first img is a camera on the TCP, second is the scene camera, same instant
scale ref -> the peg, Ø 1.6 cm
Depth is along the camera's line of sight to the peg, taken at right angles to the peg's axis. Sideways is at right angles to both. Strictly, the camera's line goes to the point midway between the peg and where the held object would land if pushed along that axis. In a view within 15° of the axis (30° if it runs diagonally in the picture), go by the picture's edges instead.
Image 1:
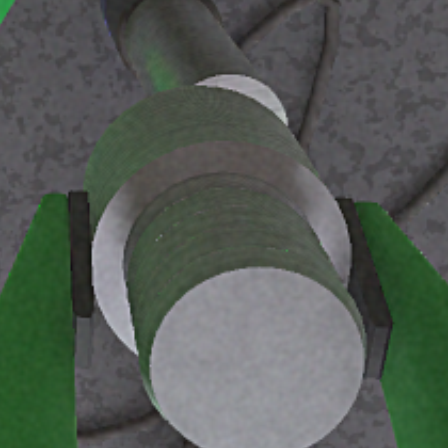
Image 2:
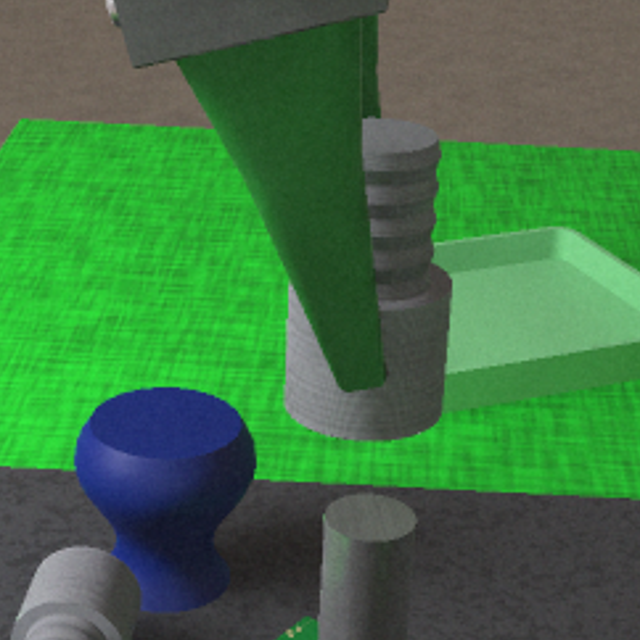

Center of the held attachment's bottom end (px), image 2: x=362, y=406
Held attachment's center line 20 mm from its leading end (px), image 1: x=215, y=250
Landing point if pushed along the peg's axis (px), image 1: x=175, y=150

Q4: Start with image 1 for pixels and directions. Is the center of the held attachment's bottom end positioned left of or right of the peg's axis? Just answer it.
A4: Left
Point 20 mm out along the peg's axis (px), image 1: x=254, y=177
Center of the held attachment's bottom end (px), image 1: x=194, y=192
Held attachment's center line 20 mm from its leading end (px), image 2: x=369, y=300
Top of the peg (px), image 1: x=227, y=132
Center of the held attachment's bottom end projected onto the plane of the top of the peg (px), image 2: x=357, y=496
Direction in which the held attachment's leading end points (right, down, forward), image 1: [0.08, -0.28, 0.96]

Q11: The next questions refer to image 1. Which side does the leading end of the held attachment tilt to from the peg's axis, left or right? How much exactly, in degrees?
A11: Right, 1°

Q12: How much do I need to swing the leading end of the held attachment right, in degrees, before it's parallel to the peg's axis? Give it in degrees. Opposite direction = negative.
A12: -1
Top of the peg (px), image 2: x=370, y=517

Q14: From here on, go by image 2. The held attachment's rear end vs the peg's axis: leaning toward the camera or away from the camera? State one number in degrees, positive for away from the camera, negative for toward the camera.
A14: 2

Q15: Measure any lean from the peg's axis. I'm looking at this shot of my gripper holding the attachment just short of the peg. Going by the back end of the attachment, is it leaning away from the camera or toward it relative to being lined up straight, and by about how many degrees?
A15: Away from the camera, 2°
